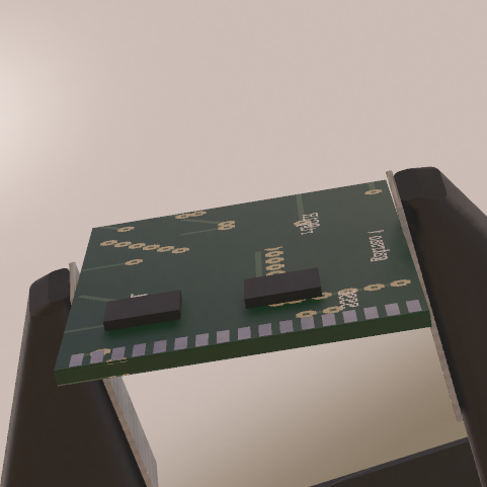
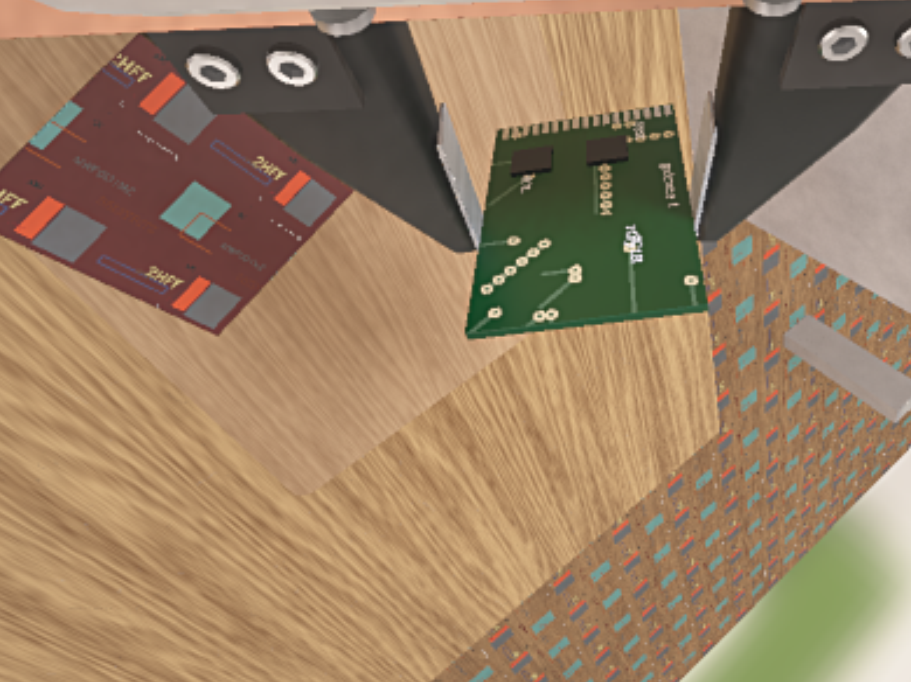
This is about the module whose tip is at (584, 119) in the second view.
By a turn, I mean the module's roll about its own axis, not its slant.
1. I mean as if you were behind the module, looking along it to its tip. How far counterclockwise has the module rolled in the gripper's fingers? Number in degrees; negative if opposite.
7.1

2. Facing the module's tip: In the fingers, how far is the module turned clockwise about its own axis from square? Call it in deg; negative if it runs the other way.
7.1
